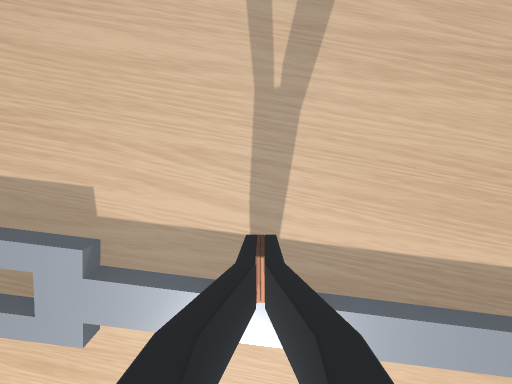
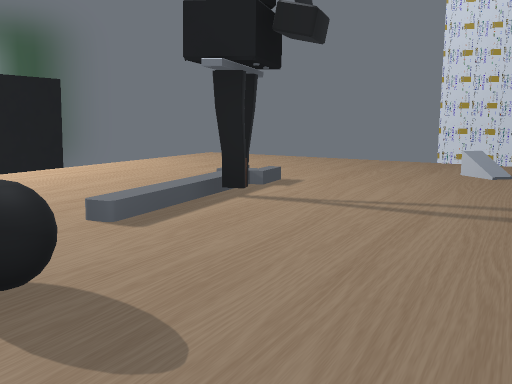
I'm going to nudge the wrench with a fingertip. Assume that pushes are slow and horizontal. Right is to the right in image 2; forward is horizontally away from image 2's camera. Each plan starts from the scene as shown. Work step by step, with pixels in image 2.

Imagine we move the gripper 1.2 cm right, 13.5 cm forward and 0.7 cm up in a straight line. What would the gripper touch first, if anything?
Path of the gripper's tip: (235, 186) to (250, 165)
Height above the table: 0.8 cm to 1.4 cm
After 3.4 cm, a finger hits the wrench at (231, 174).
Answer: The wrench

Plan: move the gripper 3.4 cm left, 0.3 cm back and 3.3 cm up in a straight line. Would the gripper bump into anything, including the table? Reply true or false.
Path of the gripper's tip: (235, 186) to (196, 149)
Height above the table: 0.8 cm to 4.0 cm
Nothing is in the way.
Answer: false

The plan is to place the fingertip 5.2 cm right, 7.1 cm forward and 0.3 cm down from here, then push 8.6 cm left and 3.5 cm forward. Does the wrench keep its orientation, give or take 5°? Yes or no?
Center of mass: (205, 184)
Path: (289, 181) to (207, 176)
Looking along the push, its line passes 7.8 cm right of the center of mass.
Pushing on the right turns it counterclockwise.
Answer: No

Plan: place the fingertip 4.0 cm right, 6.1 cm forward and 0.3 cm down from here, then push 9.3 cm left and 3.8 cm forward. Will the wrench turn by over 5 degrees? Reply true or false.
Center of mass: (205, 184)
Path: (277, 182) to (188, 176)
Looking along the push, its line passes 6.3 cm right of the center of mass.
Pushing on the right turns it counterclockwise.
Answer: true

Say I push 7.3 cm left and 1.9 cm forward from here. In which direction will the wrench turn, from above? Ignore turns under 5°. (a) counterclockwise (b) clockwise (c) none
Center of mass: (205, 184)
Path: (235, 186) to (156, 183)
Looking along the push, its line passes 1.2 cm left of the center of mass.
Pushing on the left turns it clockwise.
Answer: b

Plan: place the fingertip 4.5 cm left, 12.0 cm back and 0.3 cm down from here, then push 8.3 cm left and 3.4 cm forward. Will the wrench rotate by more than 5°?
Center of mass: (205, 184)
Path: (162, 212) to (56, 203)
Looking along the push, its line passes 13.5 cm left of the center of mass.
Pushing on the left turns it clockwise.
Answer: Yes.
